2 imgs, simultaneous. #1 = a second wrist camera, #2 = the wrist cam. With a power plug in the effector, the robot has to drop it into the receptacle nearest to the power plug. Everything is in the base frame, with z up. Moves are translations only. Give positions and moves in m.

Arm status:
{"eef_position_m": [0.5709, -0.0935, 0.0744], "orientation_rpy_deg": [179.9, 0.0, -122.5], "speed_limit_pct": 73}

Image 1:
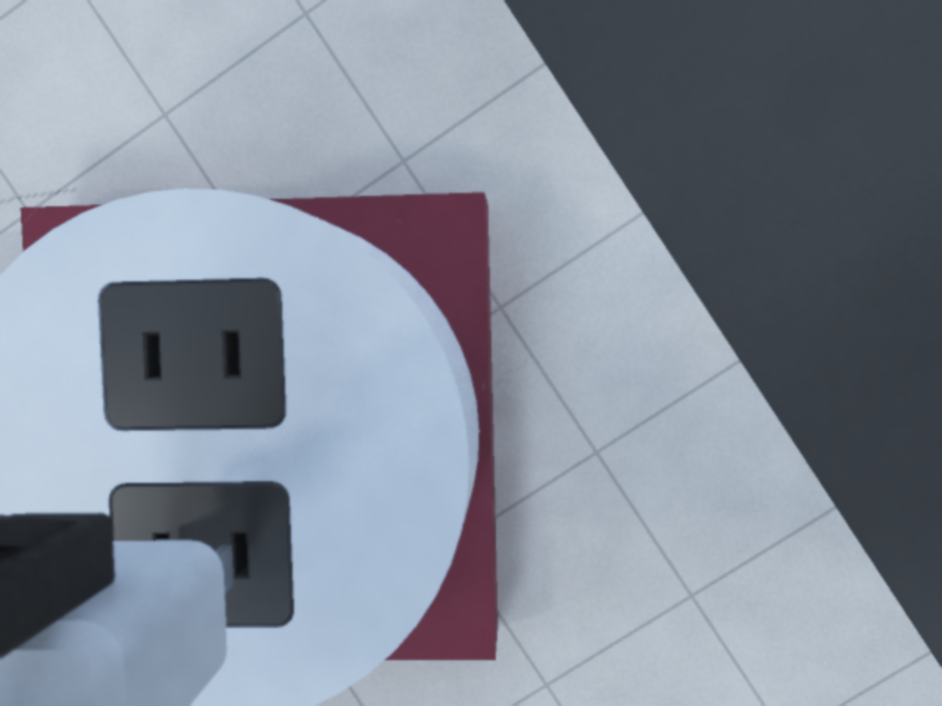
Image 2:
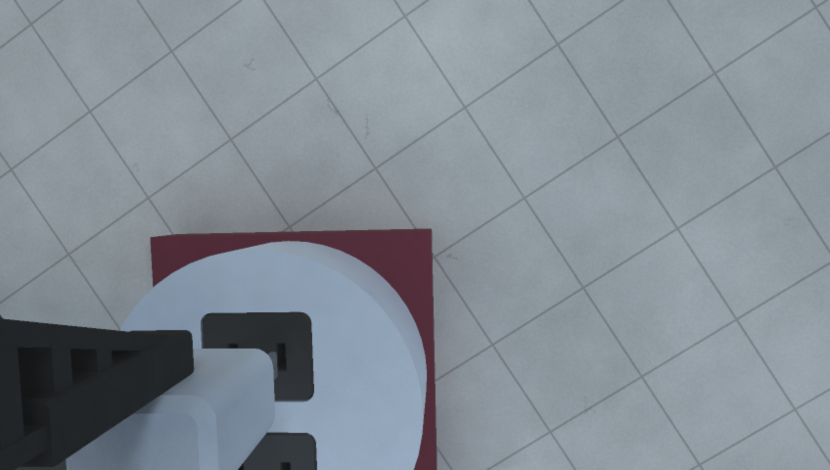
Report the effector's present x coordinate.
0.5709
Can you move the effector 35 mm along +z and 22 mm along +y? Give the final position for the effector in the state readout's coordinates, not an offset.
[0.5709, -0.0715, 0.1094]
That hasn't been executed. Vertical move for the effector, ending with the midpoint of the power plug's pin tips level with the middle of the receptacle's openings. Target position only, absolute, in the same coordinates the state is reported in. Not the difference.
[0.5709, -0.0935, 0.0695]
